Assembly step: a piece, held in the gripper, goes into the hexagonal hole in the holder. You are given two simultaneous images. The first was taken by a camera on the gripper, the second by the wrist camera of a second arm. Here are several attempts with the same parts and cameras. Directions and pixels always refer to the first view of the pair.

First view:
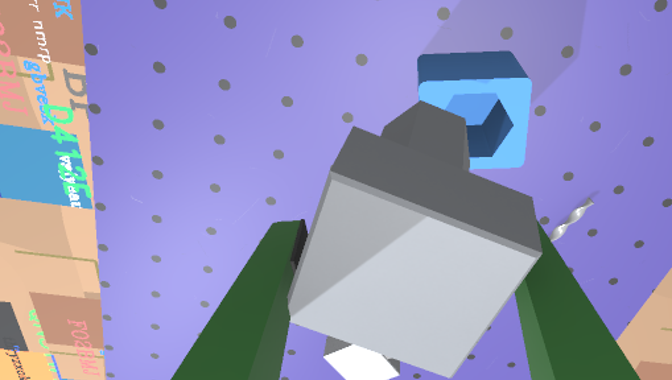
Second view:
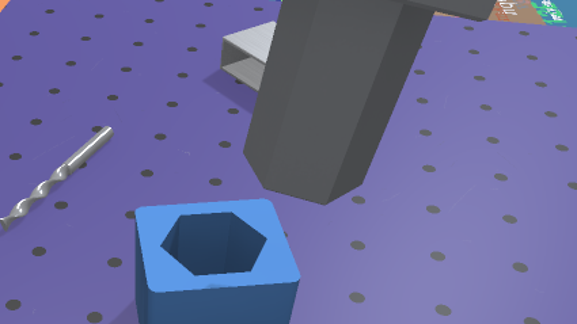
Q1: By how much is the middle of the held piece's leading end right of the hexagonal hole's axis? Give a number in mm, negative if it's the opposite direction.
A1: -17.7

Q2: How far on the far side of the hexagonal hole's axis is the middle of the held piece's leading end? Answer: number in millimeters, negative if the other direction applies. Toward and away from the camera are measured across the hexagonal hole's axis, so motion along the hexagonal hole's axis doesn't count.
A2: -10.3

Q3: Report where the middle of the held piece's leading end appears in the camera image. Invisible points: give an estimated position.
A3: (427, 142)

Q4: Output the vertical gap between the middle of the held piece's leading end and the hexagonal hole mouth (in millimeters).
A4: 27.6

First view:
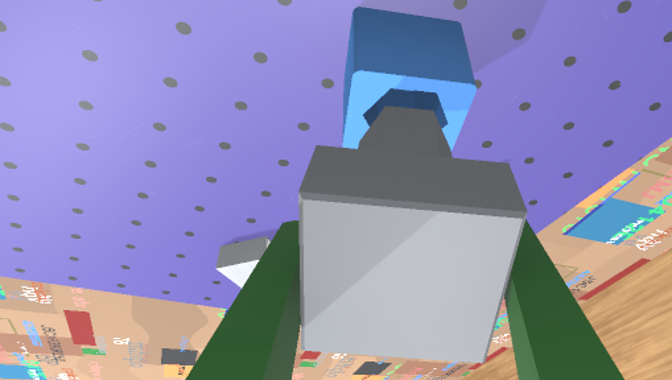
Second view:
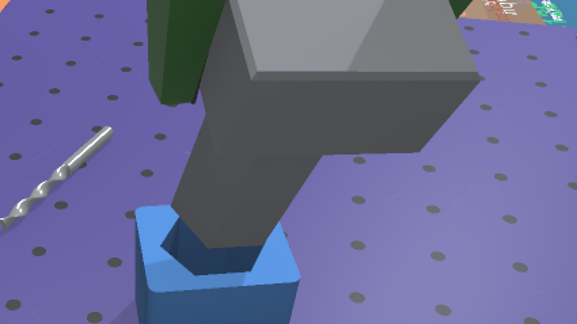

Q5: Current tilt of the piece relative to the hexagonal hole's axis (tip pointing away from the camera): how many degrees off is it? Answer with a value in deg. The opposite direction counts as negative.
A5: 22

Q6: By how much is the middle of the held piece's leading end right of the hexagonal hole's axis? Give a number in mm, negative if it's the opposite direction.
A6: -1.1

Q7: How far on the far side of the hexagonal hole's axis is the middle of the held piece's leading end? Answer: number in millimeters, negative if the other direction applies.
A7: -1.7

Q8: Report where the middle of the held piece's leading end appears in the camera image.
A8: (405, 144)

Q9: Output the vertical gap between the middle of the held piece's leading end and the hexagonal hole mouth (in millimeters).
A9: 14.0
